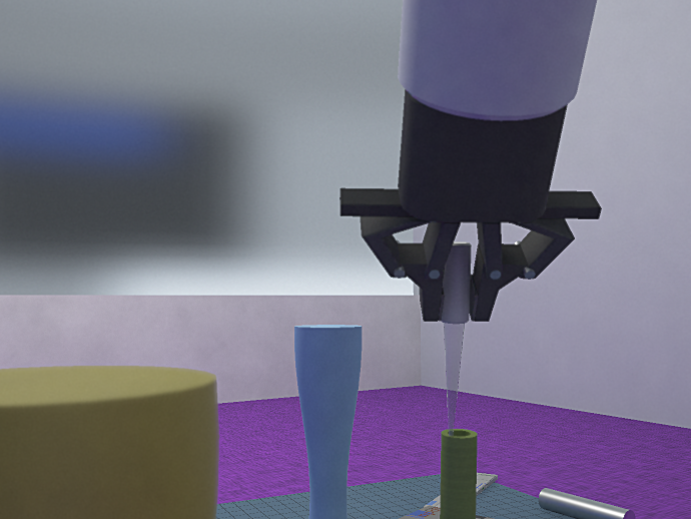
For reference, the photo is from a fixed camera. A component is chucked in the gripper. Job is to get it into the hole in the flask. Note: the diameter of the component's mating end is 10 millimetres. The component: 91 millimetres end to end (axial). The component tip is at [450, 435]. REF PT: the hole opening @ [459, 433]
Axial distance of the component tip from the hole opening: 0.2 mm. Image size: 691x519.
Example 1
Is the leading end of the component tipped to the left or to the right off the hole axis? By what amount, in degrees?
left, 1°

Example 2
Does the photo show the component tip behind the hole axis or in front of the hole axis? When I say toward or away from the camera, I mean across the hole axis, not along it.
in front

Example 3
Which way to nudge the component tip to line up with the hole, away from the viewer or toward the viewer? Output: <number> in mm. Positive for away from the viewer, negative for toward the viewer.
5.5

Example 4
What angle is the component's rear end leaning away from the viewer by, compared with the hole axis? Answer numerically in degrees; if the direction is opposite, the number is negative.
-3

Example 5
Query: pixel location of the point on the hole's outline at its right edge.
[470, 433]

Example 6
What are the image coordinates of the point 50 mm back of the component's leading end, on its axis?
[453, 330]

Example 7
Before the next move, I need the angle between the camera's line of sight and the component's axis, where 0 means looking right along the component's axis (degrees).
72°

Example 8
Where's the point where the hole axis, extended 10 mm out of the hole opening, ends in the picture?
[459, 412]

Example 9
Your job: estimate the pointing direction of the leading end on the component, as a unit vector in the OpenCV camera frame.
[-0.01, 0.99, 0.11]

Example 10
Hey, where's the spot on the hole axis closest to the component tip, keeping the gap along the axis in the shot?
[459, 432]

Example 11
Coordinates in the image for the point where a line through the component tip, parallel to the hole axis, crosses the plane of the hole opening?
[450, 435]
